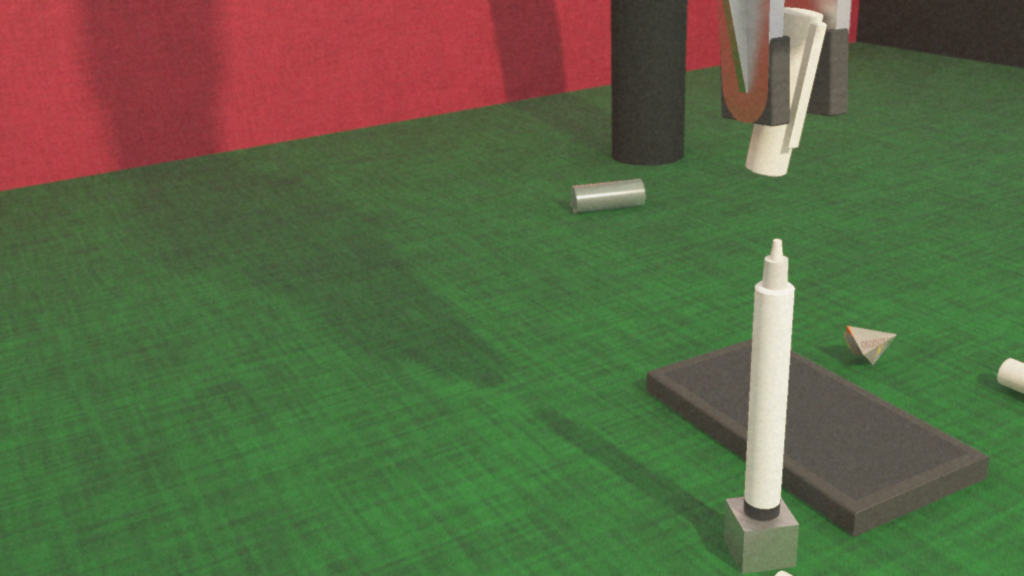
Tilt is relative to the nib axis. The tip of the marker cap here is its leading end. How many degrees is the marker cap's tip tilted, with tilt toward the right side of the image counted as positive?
-9°

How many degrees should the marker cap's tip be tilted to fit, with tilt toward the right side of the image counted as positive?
9°

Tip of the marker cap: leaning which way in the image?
Left

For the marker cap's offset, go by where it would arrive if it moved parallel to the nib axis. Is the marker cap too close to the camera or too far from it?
Too far

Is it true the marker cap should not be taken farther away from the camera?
Yes

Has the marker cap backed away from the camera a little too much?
Yes

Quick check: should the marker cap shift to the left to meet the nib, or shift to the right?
It should shift to the right.
